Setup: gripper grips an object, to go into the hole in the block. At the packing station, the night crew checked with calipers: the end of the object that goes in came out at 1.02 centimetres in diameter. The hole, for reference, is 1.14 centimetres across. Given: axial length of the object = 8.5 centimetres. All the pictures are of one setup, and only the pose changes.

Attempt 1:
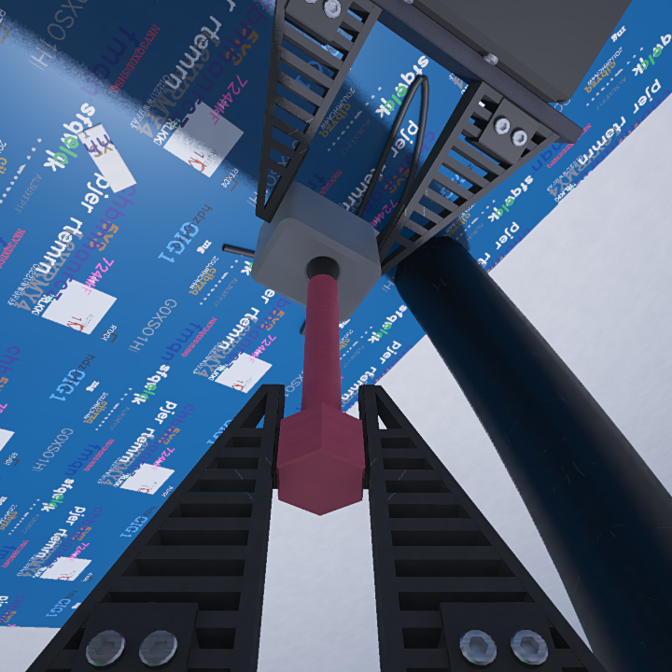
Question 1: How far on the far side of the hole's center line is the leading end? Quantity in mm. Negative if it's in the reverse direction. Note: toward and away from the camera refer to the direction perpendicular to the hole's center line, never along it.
2.6
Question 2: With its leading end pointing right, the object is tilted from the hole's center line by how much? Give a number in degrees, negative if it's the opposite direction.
0
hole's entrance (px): (322, 272)
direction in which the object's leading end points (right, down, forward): [-0.01, -0.57, 0.82]

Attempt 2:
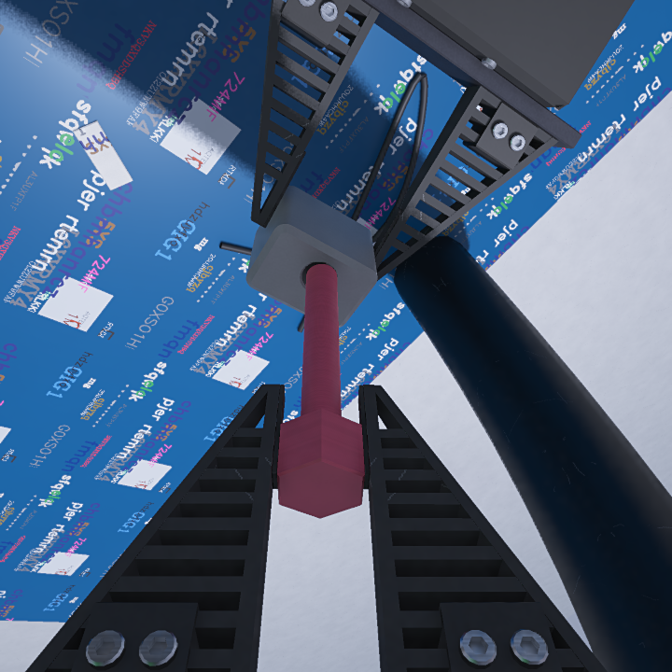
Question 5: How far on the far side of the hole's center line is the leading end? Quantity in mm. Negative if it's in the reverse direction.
-2.5
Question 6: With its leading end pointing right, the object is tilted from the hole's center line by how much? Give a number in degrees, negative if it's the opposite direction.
0
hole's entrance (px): (318, 277)
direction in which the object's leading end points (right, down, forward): [-0.02, -0.63, 0.77]

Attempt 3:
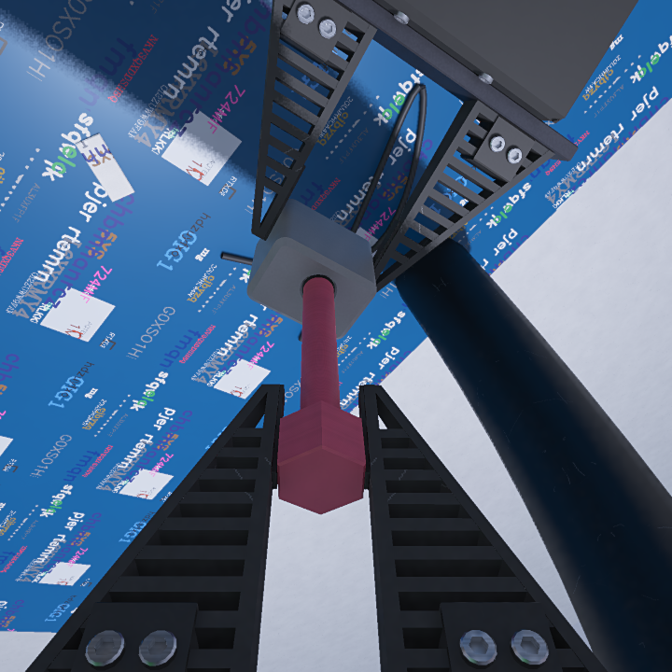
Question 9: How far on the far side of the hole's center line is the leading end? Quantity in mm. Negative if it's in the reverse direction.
-1.6
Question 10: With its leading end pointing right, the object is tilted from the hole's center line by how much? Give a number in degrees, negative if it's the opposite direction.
-1
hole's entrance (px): (318, 290)
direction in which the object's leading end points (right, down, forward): [-0.03, -0.56, 0.83]

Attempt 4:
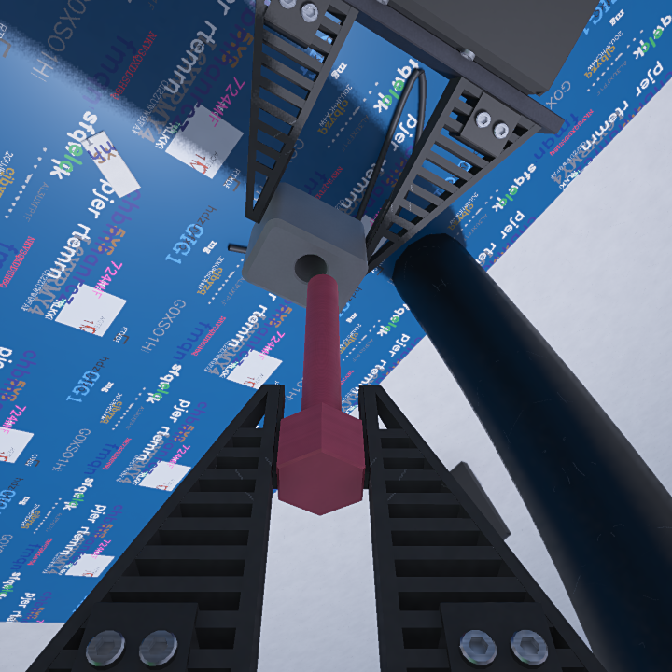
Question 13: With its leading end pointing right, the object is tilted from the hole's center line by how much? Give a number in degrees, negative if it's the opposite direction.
0
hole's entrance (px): (310, 269)
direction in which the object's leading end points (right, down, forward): [-0.01, -0.57, 0.82]

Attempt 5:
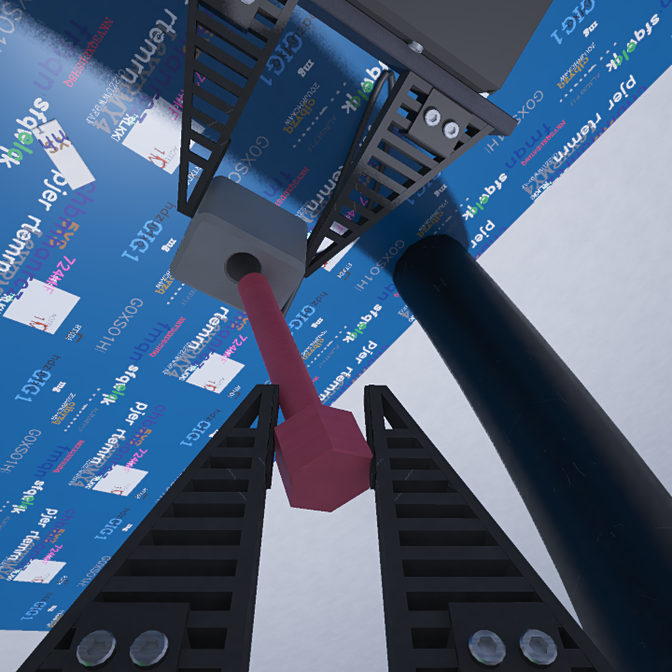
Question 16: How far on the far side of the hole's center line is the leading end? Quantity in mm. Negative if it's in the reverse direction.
4.0
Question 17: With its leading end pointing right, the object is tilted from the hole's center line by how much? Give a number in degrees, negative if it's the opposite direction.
-17
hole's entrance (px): (243, 268)
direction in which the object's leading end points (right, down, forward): [-0.31, -0.58, 0.76]

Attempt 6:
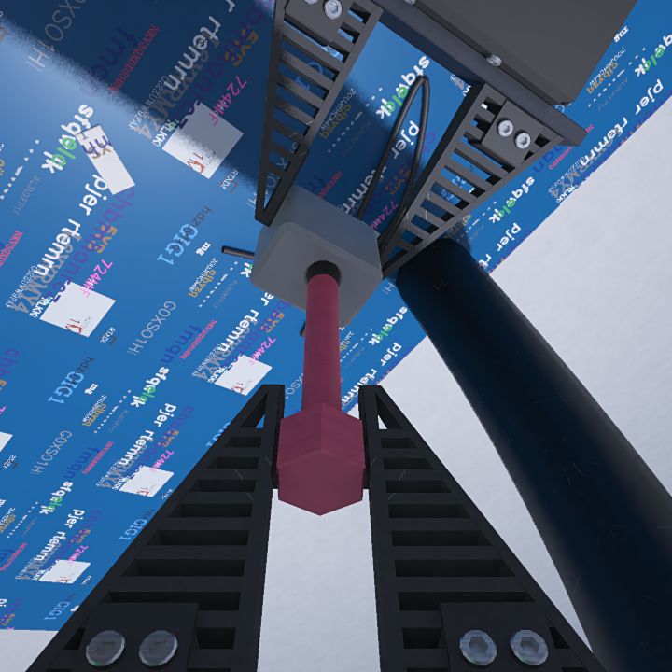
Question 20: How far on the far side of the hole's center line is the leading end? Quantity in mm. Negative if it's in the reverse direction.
2.8
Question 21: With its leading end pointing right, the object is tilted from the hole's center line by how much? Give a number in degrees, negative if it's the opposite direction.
0
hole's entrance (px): (323, 276)
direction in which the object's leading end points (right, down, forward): [-0.01, -0.57, 0.82]

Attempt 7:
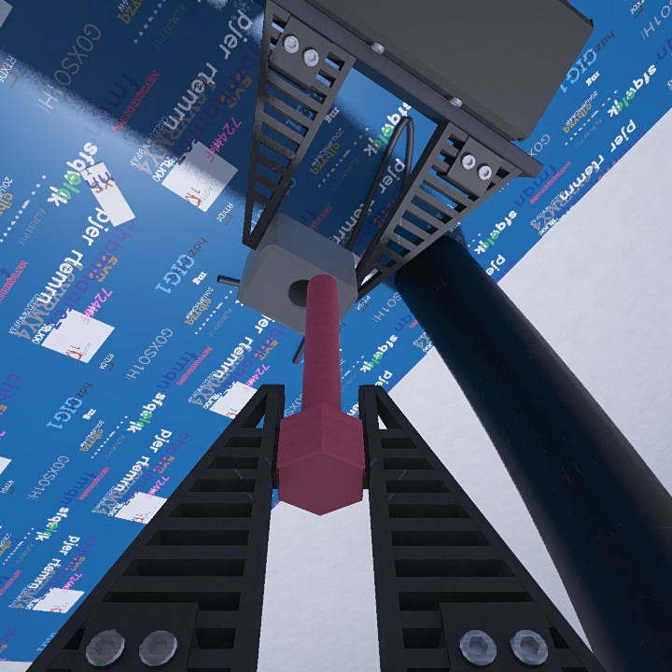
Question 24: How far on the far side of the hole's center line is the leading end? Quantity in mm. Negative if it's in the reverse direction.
-11.5
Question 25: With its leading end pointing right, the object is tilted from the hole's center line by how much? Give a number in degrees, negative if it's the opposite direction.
0
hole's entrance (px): (303, 294)
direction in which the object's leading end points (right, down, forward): [-0.01, -0.57, 0.82]

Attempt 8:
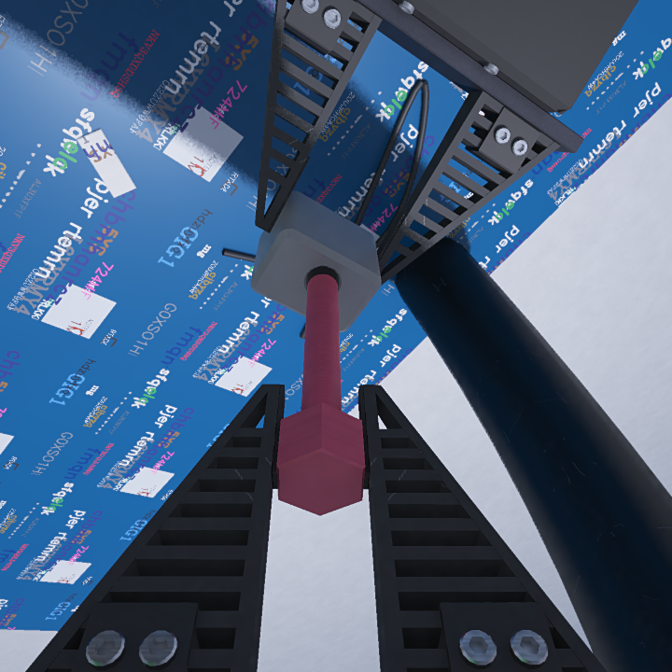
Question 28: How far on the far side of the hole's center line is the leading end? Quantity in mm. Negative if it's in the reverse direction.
0.0
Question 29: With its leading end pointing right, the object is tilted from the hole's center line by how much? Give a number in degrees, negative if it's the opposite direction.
0
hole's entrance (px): (322, 282)
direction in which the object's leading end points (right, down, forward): [-0.01, -0.57, 0.82]
